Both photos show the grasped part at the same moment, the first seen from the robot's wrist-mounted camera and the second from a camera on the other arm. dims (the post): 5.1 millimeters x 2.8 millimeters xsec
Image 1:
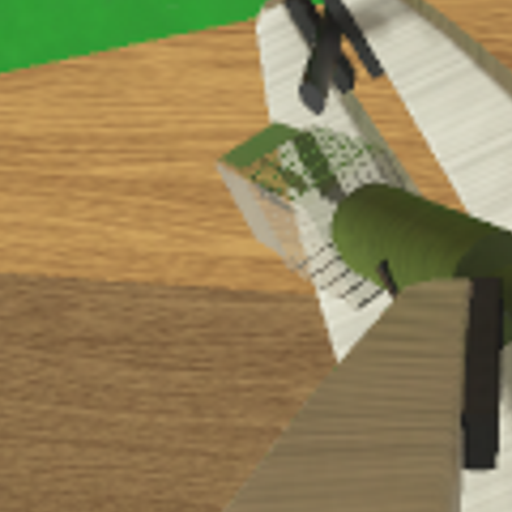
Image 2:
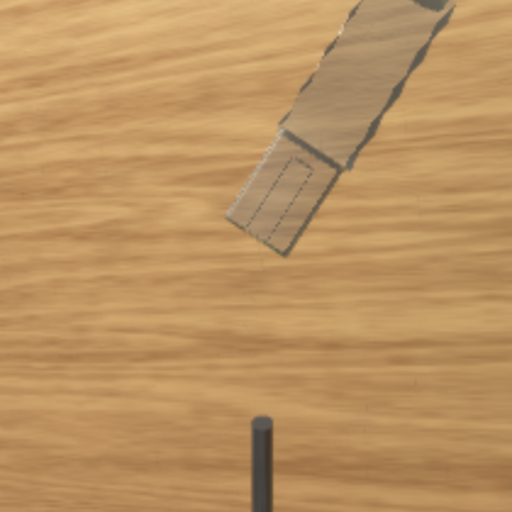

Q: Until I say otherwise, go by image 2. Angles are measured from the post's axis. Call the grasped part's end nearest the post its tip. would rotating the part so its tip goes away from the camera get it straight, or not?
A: yes
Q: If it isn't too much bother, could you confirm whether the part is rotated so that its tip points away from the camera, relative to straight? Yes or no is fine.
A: No
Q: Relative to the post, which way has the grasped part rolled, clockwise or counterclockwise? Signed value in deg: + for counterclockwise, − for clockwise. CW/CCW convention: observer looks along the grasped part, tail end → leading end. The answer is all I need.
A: -2
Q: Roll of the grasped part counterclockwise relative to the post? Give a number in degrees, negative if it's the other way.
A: -2
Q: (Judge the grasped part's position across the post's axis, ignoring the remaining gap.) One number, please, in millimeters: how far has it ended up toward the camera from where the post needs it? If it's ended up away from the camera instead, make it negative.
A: -2.4 mm
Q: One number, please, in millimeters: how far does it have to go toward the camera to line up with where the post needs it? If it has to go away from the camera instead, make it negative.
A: +2.4 mm
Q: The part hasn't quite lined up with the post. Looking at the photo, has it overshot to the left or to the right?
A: It has overshot to the left.
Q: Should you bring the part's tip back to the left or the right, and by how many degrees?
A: The right, 33°
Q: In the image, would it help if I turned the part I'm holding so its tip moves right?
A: Yes
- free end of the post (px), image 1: (311, 98)
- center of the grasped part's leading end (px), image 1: (268, 180)
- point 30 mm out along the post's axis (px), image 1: (276, 223)
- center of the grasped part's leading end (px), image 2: (255, 236)
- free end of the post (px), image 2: (262, 422)
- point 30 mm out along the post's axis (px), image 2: (262, 188)
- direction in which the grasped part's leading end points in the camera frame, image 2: [-0.54, 0.84, 0.04]
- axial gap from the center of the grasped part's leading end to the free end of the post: 23.6 mm
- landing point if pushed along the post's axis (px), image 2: (255, 415)
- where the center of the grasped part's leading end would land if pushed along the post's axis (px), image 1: (297, 86)
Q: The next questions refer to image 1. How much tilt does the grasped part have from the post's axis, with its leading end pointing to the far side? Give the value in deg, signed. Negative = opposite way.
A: +29
